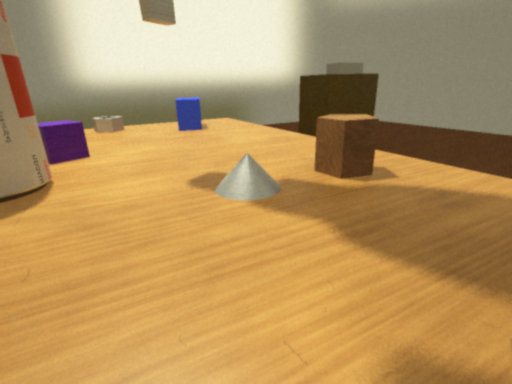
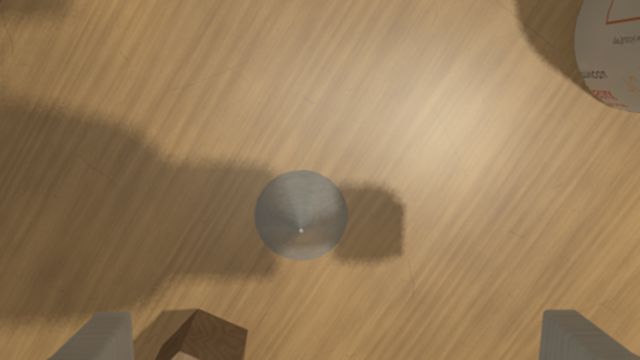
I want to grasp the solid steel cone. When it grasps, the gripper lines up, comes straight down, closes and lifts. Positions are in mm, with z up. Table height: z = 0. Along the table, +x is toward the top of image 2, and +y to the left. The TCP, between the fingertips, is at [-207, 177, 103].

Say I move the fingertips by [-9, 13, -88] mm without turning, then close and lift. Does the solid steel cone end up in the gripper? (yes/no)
no
